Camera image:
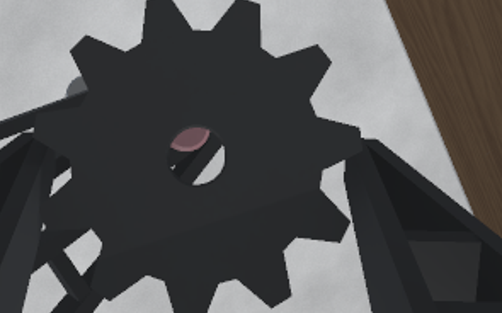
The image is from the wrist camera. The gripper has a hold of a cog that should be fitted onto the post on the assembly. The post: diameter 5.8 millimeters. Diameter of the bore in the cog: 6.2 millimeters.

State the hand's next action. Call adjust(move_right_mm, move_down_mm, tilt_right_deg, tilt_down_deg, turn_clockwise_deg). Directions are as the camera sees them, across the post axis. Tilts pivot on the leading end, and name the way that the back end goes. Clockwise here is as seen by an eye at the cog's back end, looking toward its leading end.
adjust(1.0, -2.5, 12, 5, 0)
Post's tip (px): (187, 127)
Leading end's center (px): (196, 155)
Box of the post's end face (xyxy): [167, 107, 206, 147]
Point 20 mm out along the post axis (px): (225, 139)
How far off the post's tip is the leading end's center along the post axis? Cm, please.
Can't tell exactly when looking along the axis: probably 0.80 to 2.30 cm. A side view would help.
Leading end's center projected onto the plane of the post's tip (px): (179, 148)
